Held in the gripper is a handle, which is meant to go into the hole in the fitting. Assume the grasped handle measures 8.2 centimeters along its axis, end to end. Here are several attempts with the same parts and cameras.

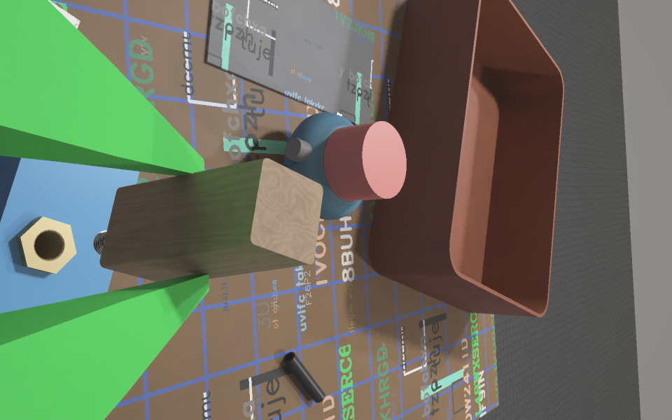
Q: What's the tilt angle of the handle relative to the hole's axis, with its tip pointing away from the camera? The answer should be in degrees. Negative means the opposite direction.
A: 2
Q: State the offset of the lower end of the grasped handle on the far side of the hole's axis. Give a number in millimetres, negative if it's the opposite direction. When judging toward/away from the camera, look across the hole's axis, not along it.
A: 4

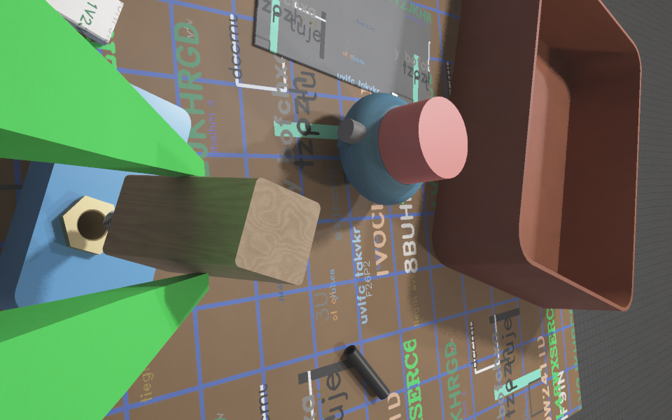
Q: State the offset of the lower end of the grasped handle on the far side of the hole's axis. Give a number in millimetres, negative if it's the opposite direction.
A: 3

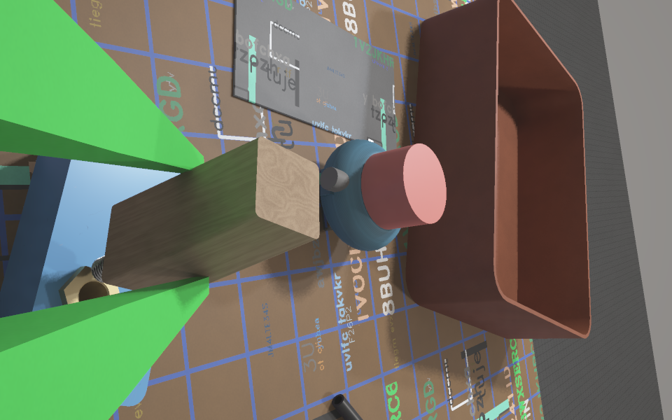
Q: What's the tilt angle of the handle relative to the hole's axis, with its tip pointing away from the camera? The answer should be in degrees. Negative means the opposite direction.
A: 0
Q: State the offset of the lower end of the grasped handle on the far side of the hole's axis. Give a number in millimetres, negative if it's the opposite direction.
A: 2

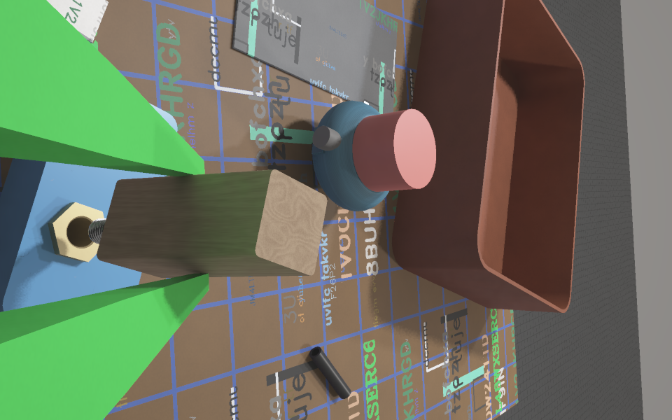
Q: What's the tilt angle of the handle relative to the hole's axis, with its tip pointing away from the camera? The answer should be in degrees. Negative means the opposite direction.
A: 0
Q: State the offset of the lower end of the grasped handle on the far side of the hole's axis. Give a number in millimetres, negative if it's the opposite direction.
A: 0

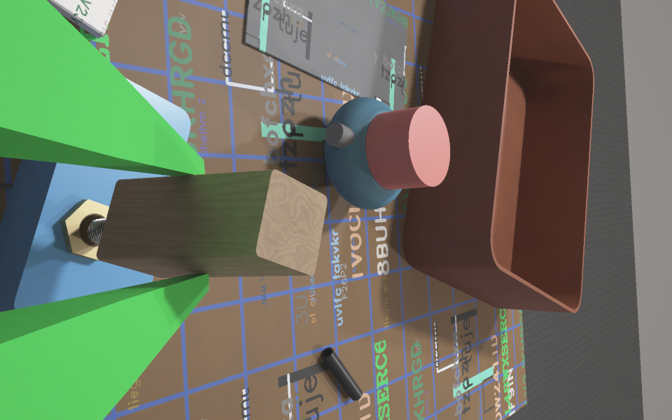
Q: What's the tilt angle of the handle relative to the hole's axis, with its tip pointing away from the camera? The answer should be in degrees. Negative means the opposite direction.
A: 0
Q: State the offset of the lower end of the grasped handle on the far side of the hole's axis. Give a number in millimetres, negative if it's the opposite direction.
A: 0

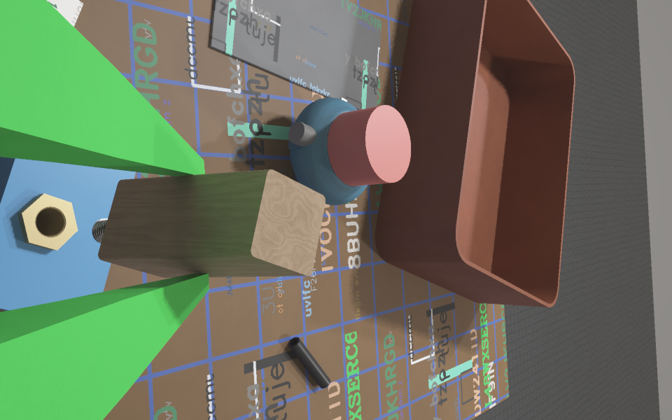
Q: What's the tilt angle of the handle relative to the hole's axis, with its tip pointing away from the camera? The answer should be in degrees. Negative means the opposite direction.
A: 0
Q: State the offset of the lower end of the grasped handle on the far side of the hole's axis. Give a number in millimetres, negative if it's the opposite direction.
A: 3

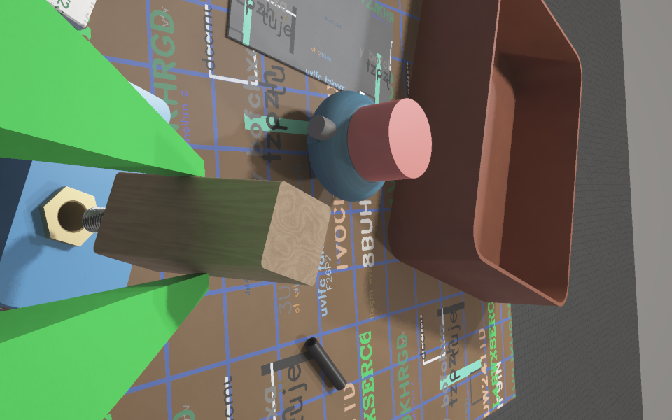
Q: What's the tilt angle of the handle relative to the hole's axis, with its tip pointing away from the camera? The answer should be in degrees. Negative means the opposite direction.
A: -2

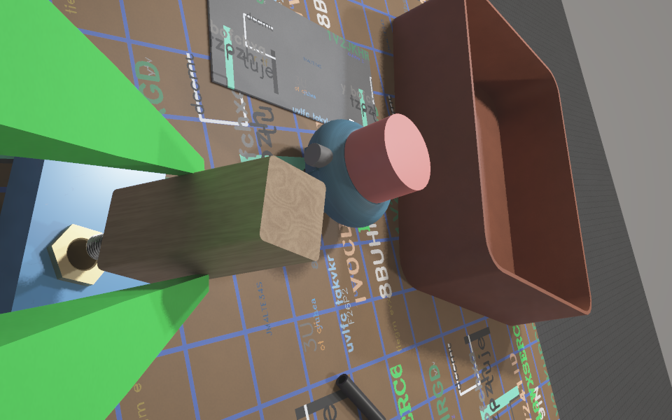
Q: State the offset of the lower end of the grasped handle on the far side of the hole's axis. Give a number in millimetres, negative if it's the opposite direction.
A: 3
